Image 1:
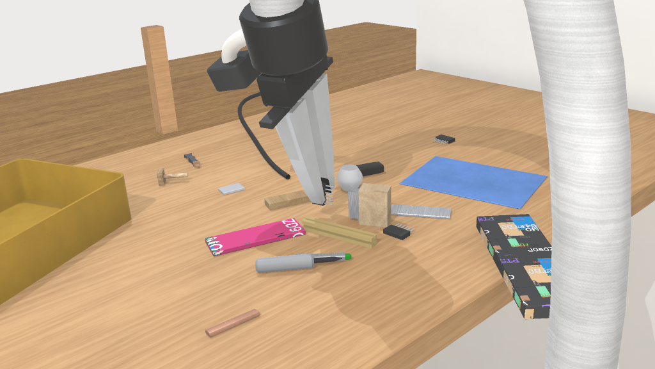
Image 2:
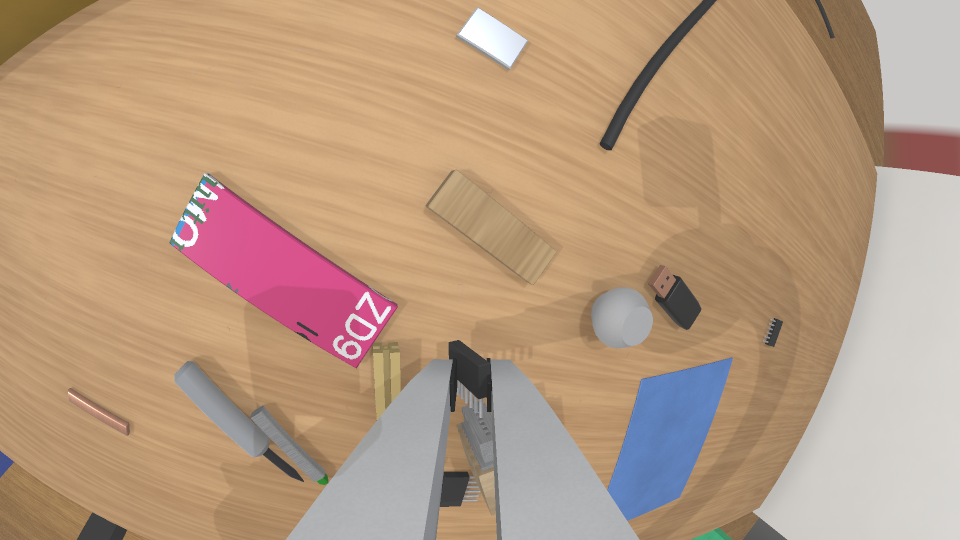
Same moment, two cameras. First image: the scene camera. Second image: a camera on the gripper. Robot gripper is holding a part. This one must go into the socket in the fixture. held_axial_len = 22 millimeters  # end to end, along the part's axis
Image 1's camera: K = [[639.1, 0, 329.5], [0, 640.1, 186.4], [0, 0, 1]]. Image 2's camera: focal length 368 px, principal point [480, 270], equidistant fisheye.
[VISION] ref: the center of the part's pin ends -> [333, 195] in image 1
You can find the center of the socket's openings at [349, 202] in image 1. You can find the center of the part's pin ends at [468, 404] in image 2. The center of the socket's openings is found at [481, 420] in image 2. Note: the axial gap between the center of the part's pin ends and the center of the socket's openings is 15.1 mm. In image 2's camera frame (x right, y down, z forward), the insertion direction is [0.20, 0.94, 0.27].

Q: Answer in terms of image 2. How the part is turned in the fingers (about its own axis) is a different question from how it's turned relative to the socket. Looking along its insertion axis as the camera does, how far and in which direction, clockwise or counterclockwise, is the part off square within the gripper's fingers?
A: It's 30° counterclockwise off square in the fingers.
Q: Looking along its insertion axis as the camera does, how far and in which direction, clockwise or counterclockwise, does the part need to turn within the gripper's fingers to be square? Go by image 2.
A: It needs to turn 30° clockwise in the fingers.
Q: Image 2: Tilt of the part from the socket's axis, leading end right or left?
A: Left
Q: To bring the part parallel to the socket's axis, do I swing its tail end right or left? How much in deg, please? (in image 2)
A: Left, 12 deg
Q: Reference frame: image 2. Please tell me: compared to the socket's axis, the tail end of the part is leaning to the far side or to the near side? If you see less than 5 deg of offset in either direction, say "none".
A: none
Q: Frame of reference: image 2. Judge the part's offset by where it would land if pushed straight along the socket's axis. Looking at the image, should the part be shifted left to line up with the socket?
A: No
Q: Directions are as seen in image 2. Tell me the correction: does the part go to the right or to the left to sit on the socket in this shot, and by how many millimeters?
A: To the right, 3 millimeters
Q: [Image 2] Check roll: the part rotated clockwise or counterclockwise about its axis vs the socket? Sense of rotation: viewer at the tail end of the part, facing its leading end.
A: Counterclockwise
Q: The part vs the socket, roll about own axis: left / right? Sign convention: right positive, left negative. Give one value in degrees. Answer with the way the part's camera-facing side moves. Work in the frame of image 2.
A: 13
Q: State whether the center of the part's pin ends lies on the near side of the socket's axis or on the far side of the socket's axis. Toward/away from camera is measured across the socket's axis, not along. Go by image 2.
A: Near side
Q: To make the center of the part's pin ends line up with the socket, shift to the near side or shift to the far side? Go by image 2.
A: Far side
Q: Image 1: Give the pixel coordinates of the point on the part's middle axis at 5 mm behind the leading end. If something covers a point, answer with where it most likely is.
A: [328, 195]
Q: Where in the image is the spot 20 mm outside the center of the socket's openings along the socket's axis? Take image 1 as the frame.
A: [329, 200]
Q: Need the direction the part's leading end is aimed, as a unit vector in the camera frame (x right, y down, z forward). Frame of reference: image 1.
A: [0.88, 0.16, -0.45]
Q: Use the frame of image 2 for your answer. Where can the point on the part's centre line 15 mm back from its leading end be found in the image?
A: [468, 368]
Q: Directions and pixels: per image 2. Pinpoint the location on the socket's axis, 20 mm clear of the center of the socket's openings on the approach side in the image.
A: [470, 380]
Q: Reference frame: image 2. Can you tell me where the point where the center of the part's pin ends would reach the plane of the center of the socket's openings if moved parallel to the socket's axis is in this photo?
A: [477, 434]
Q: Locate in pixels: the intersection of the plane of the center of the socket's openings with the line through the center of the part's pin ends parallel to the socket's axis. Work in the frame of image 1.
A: [348, 197]
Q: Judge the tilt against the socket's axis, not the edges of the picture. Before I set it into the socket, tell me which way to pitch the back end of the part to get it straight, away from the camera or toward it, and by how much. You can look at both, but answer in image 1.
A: Toward the camera by 11°
